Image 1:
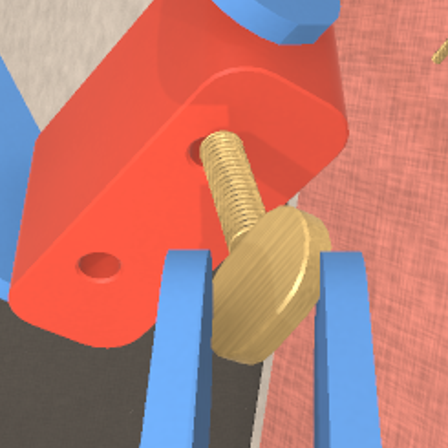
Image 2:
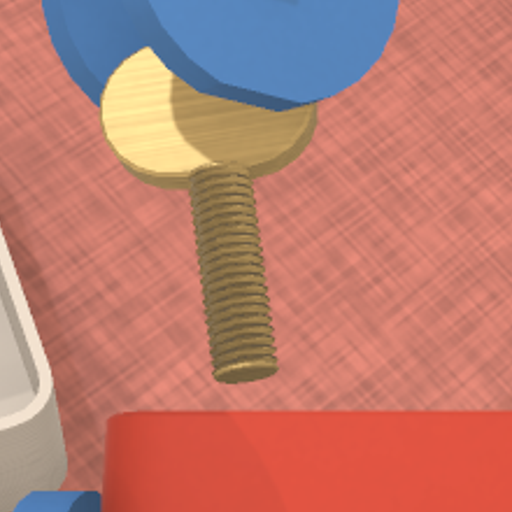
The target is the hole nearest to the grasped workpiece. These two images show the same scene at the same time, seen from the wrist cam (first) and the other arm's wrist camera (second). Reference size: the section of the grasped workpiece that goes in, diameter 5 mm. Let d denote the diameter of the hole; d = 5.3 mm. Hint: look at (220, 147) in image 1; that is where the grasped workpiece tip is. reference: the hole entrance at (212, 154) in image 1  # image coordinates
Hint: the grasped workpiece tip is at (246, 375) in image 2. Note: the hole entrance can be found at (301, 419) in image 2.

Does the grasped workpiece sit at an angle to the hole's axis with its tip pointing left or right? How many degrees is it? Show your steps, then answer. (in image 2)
Tip at (246, 375)
20 mm back along its center line: (213, 129)
If it were straight, that would be at (256, 116)
The difference has a component of 44.2 px left
At about 13.24 px/mm, that's 44.2 / 13.24 = 3.3 mm
Its rear end leans asin(3.3 / 20) = 9° that way, so its tip points right
=> Right, 9°

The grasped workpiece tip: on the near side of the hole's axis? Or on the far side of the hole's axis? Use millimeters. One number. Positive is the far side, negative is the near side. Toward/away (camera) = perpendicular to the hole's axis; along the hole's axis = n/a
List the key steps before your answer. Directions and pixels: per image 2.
Image 2: tip at (246, 375), hole at (301, 419)
Image 1: tip at (220, 147), hole at (212, 154)
Let g be the gap along the axis, d the offset away from image 2's camera, and s the offset to the right in image 2
s ≈ -4.2 mm
In image 2 it looks 3.2 mm out along the axis: 1.0 g - 0.09 d = 3.2
In image 1 it looks 1.0 mm across the axis (right is positive): 0.89 d - 0.46 s = 1.0
Solving: g = 3.1 mm, d = -1.0 mm
=> -1.0

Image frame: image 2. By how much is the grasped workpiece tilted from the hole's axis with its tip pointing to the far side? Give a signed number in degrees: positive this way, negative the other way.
-7
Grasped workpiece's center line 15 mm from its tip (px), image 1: (249, 237)
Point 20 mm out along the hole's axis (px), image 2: (310, 162)
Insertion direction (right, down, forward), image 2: [0.00, 0.98, -0.19]
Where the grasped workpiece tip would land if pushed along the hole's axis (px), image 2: (244, 417)
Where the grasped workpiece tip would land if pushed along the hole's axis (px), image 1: (220, 128)
